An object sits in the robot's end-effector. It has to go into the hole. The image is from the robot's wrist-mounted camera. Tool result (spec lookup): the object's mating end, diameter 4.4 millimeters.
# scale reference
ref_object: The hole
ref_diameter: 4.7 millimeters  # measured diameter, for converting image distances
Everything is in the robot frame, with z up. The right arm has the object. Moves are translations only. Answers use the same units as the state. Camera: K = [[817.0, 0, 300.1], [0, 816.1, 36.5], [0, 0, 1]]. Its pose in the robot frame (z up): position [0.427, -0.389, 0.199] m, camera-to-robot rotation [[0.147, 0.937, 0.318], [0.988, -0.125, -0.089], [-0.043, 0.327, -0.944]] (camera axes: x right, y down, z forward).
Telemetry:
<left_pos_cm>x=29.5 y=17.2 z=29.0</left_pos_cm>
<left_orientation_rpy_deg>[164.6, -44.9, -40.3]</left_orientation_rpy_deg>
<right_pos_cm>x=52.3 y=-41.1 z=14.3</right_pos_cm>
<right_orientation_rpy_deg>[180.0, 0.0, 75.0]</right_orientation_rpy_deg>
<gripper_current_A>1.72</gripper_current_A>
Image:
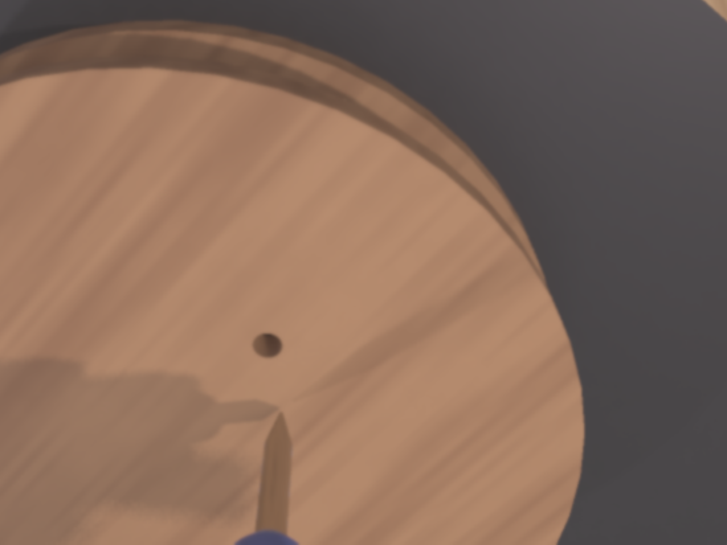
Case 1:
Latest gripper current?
1.72 A

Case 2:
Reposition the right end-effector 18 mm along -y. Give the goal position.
x=52.3 y=-42.9 z=14.3
